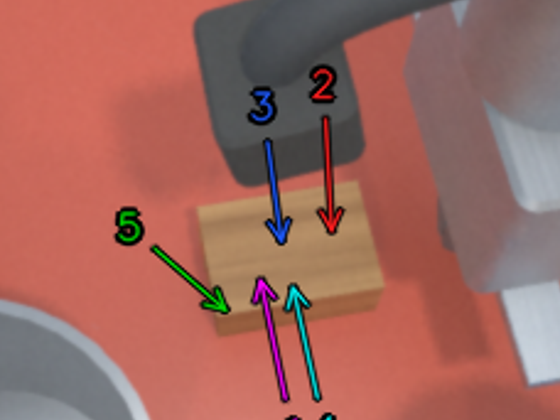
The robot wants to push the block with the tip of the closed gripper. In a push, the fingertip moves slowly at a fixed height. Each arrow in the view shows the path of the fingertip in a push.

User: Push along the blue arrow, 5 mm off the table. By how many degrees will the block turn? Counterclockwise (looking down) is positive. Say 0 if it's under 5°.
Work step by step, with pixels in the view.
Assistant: The push goes from [267, 141] to [281, 240].
In the view, it goes mostly down.
The center of mass is at [287, 259]. Projected to the push's height, it's at [286, 266].
The push's line passes through the center of mass.
Pushing down, through the center of mass, slides it with almost no turn.
Answer: 0
